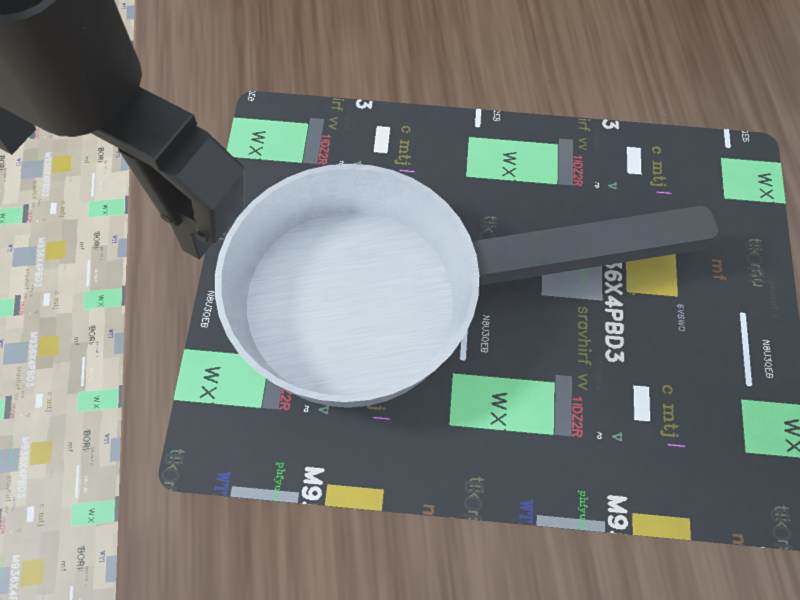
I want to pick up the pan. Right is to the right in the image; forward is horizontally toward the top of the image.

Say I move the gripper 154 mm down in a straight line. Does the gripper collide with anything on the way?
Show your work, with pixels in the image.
Path of the gripper's tip: (106, 187) to (191, 332)
Height above the table: 169 mm to 15 mm
After 132 mm, a finger hits the pan at (244, 357).
Answer: Yes
